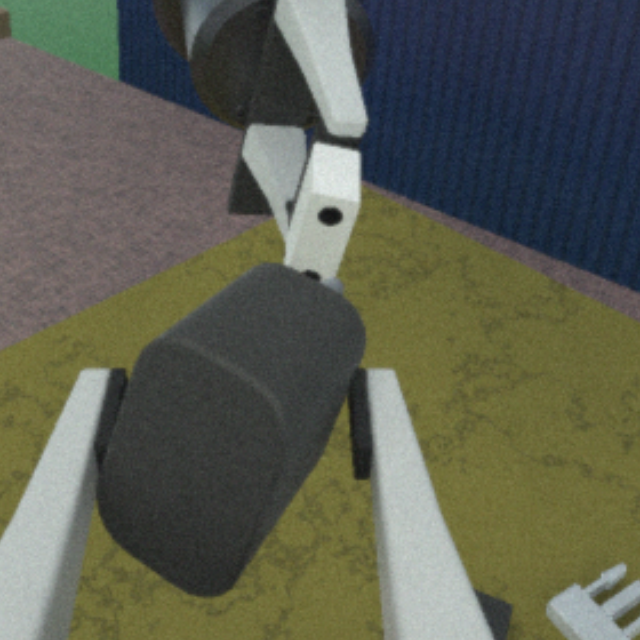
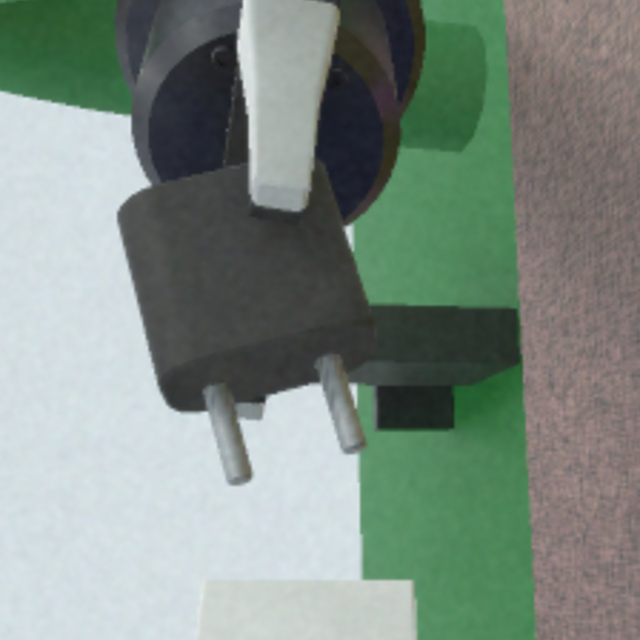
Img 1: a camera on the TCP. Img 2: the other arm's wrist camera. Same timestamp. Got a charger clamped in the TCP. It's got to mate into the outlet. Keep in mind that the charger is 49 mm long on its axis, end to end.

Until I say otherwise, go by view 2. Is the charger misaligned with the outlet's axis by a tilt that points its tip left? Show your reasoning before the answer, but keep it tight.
Tip at [298, 466]
30 mm back along its center line: [251, 301]
If it were straight, that would be at [305, 340]
The difference has a component of 53.4 px left
At about 5.73 px/mm, that's 53.4 / 5.73 = 9.3 mm
Its back end leans asin(9.3 / 30) = 18° that way, so its tip points right
Answer: no
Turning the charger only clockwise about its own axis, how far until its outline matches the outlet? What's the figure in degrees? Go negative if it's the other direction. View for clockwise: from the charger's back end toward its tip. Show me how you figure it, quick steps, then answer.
Across its tip, its midline runs from [228, 486] to [367, 447]
Matched to the outlet, that would run from [228, 485] to [367, 448]
So it's rolled about 2° clockwise
Answer: -2
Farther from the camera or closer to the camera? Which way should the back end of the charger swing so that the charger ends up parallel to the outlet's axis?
farther
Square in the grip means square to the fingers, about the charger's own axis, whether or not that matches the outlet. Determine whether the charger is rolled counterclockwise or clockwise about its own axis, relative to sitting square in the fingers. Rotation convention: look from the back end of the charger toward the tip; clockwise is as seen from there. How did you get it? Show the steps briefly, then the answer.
Across its tip, its midline runs from [228, 486] to [367, 447]
Square in the fingers, that would run from [230, 478] to [362, 455]
So it's rolled about 20° clockwise
Answer: clockwise
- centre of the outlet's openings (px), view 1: [319, 248]
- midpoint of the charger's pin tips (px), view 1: [318, 329]
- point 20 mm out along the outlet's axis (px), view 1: [316, 318]
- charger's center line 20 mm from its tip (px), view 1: [273, 376]
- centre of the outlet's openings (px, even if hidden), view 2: [309, 601]
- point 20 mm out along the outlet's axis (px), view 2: [313, 492]
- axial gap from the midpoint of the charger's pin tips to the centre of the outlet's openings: 25.0 mm
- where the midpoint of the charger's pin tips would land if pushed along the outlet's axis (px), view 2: [291, 600]
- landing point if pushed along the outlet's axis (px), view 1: [321, 239]
